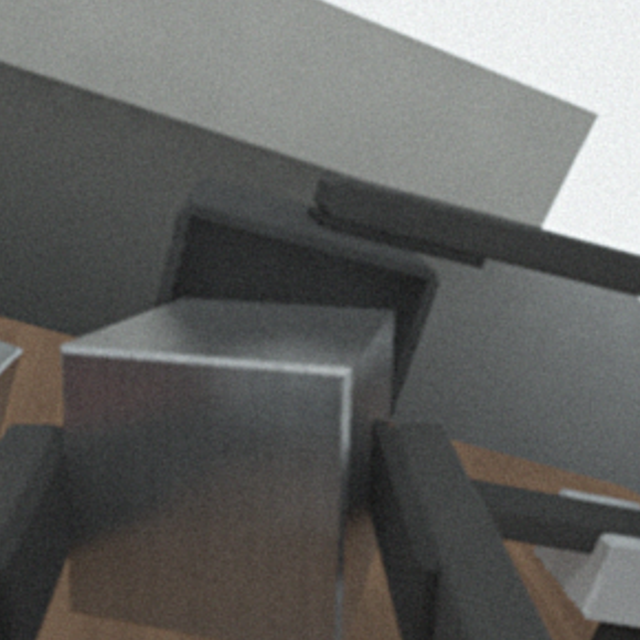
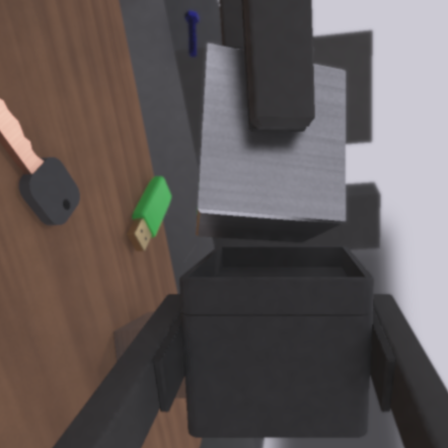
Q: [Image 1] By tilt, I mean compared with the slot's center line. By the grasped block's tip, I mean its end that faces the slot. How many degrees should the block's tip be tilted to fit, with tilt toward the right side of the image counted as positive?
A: -16°
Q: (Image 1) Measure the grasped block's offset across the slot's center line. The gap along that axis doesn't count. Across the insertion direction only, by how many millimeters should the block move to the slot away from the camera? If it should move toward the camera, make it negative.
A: -4.9 mm
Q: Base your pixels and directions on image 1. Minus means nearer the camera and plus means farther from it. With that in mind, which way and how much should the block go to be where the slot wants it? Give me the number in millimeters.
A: -4.9 mm
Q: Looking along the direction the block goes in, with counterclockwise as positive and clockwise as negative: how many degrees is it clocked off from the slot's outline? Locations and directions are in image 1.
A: 16°
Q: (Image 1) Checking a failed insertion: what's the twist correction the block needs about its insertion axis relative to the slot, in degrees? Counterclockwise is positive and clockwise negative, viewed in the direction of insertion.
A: -16°
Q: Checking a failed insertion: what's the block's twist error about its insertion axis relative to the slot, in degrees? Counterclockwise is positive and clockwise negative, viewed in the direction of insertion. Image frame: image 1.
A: 16°
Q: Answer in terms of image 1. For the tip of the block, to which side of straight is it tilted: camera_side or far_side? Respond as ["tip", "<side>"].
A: ["tip", "far_side"]
